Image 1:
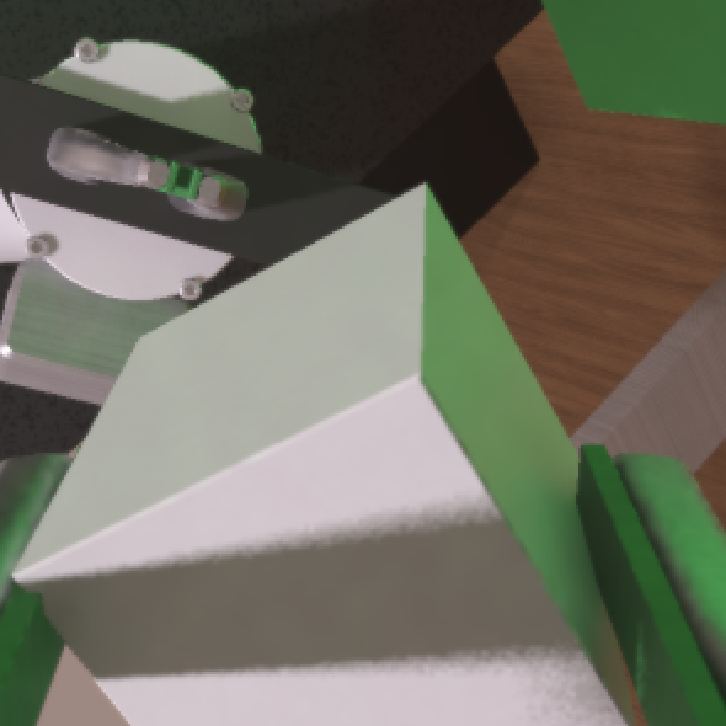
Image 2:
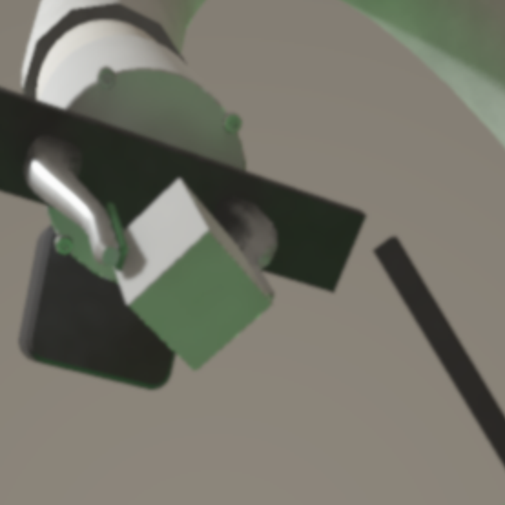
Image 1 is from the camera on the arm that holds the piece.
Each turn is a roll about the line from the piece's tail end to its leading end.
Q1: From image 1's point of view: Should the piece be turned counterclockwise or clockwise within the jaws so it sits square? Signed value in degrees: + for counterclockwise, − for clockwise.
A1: -30.2
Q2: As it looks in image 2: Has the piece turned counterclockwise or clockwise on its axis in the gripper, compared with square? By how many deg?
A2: 30.2° clockwise
